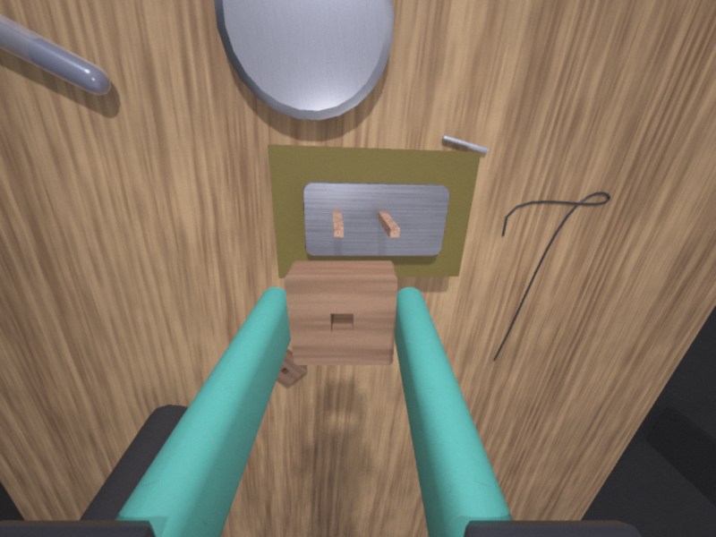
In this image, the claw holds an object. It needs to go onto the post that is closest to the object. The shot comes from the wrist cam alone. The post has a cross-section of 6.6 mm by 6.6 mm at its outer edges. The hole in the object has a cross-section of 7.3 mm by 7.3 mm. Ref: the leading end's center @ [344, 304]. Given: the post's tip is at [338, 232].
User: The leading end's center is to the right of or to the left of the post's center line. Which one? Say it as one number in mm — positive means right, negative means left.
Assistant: 0

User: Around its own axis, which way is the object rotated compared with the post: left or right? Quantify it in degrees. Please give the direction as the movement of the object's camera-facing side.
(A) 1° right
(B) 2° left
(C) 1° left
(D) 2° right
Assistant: B

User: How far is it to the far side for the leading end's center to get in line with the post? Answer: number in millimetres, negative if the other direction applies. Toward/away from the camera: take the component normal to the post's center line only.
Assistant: 0

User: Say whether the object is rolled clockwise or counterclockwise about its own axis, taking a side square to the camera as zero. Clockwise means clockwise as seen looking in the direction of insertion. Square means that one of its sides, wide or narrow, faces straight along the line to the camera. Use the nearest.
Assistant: Counterclockwise
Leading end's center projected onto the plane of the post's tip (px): [338, 233]
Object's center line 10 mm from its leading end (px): [342, 320]
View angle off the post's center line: 16°
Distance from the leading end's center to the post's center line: 0 mm
